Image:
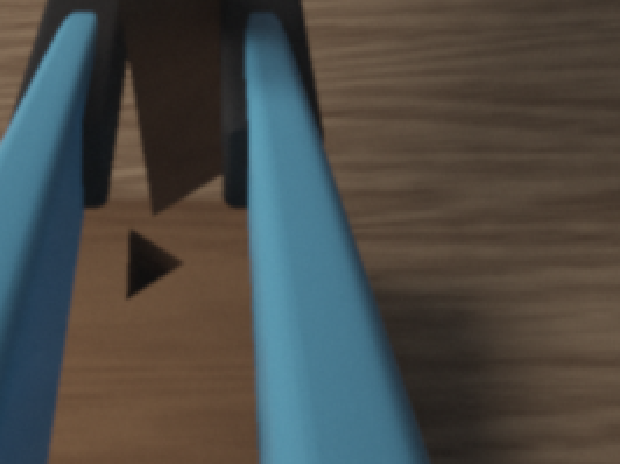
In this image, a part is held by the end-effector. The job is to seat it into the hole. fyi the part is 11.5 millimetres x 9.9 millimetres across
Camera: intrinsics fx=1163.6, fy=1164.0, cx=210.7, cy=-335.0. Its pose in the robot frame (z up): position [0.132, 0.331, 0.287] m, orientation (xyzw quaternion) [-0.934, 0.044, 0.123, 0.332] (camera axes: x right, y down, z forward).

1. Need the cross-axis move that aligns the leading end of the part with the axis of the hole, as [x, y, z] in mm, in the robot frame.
[-7.4, 3.8, 2.0]
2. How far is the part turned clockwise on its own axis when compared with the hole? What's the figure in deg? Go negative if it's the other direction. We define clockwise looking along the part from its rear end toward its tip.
0
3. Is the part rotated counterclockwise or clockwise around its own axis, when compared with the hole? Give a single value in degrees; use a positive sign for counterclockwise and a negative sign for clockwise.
0
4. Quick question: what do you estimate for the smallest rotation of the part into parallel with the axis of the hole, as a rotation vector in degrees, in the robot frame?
[0, 0, 0]
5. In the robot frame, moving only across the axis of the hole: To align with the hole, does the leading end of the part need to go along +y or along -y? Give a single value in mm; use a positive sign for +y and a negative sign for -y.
3.8
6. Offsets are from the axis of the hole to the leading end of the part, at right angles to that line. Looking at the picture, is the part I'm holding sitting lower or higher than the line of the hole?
lower
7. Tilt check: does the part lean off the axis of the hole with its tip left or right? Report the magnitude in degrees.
0°
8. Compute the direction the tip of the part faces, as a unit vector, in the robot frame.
[-0.26, 0.00, -0.97]
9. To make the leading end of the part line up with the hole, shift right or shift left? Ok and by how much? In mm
left, 7.6 mm
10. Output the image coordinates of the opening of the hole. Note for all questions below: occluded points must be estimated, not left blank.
x=146, y=263
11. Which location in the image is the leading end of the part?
x=177, y=173
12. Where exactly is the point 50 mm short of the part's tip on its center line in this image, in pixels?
x=166, y=40
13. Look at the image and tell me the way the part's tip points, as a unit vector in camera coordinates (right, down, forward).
[0.00, 0.63, 0.78]
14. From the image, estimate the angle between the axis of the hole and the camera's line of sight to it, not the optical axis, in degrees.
12°
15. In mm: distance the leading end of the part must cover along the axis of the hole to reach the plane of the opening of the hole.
Unclear when looking along the axis: about 62 to 88 mm. A look from the side would help.
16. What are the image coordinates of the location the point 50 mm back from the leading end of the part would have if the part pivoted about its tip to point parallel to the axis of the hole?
x=166, y=40
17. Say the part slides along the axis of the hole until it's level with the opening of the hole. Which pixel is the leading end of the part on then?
x=185, y=285
